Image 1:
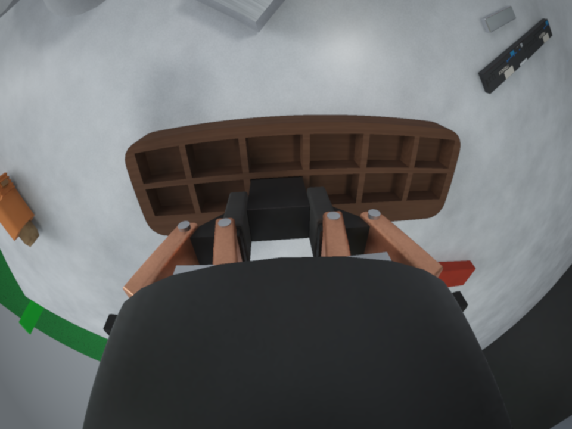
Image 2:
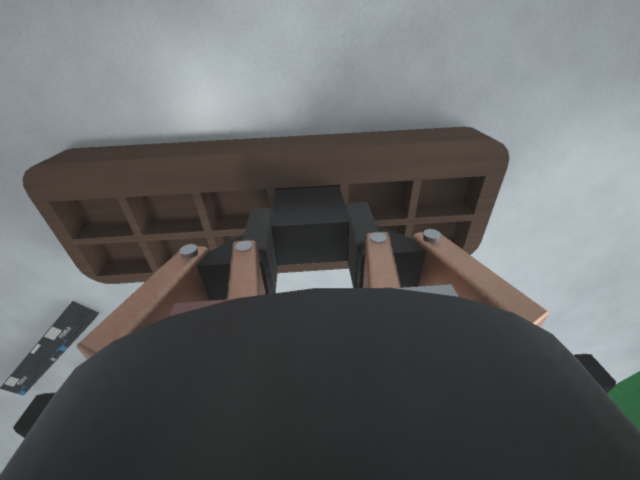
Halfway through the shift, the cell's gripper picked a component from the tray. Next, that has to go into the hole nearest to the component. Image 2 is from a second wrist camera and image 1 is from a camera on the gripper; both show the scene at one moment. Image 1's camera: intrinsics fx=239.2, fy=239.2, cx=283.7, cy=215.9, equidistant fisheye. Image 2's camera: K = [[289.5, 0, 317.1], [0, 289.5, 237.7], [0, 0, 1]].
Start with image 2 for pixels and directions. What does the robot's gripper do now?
It's lined up and straight, so push it straight in.
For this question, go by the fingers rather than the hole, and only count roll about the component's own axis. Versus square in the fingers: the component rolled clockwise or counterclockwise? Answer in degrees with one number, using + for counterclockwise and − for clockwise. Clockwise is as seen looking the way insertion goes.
0
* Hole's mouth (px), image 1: [277, 193]
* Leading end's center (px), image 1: [277, 193]
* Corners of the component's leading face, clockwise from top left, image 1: [250, 179], [302, 176], [302, 205], [254, 208]
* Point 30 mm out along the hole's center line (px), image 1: [279, 229]
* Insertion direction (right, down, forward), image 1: [-0.05, -0.57, 0.82]
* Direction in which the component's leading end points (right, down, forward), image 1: [-0.05, -0.57, 0.82]
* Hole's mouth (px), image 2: [309, 206]
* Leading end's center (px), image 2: [309, 206]
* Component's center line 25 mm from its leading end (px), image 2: [311, 241]
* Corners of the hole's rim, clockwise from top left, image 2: [274, 188], [340, 184], [340, 222], [280, 226]
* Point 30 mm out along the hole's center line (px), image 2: [311, 250]
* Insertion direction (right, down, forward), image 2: [-0.05, -0.57, 0.82]
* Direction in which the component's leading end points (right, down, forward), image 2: [-0.05, -0.57, 0.82]
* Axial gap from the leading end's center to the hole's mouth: 0.1 mm
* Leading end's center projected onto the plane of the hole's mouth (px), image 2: [309, 206]
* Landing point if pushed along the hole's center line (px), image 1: [277, 193]
